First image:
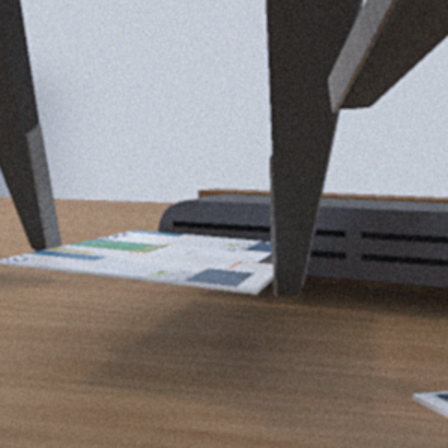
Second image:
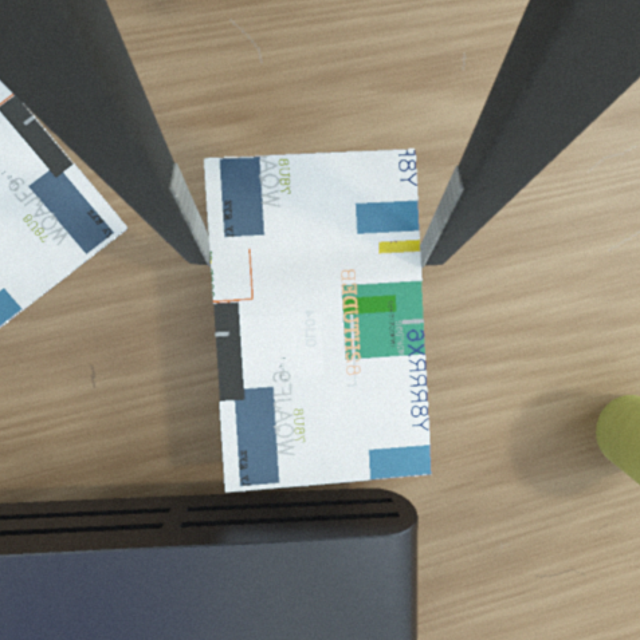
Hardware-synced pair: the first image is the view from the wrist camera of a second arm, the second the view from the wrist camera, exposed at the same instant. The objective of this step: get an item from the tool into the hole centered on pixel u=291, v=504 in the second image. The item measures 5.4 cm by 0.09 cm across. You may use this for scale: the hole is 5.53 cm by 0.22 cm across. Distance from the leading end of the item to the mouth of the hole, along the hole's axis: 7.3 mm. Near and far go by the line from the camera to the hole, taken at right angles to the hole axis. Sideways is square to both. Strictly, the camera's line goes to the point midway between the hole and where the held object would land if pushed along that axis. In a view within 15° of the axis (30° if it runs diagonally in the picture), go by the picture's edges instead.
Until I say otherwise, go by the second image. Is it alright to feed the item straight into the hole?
No. Tilt the item's back end 3.5 degrees right, pivoting on its tip. Move the item 10.0 mm left and 2.6 mm farther from the camera. Then guide it straight in.

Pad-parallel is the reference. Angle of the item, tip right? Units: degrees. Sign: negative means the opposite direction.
3.5

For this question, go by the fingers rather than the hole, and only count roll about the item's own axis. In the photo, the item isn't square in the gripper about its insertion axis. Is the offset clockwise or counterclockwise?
Counterclockwise

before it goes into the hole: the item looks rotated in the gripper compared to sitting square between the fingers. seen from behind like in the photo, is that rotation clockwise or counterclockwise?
counterclockwise
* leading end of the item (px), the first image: [218, 239]
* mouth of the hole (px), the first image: [255, 249]
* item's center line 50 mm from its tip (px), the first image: [171, 256]
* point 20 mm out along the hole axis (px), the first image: [238, 257]
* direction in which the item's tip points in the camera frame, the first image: [0.33, 0.09, 0.94]
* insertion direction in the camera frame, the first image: [0.38, 0.07, 0.92]
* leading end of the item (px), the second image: [329, 482]
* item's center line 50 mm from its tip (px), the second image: [318, 293]
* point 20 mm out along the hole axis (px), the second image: [292, 430]
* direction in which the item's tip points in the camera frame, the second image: [0.06, 1.00, 0.03]
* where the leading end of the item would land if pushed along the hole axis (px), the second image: [329, 510]
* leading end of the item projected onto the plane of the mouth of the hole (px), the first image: [225, 236]

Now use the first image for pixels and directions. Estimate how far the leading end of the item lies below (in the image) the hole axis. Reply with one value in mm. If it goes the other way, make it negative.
-7.0

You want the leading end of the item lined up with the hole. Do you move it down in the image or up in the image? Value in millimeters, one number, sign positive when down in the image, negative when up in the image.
7.0

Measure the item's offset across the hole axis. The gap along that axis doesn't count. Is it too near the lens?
No

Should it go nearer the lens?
Yes
